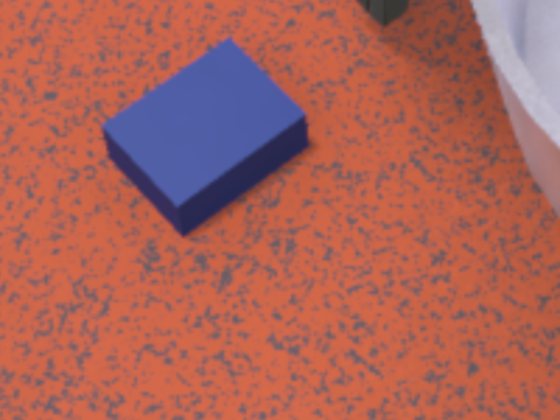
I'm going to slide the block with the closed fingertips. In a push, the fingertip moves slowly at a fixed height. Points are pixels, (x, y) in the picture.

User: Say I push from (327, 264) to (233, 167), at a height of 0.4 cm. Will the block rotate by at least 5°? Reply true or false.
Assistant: false
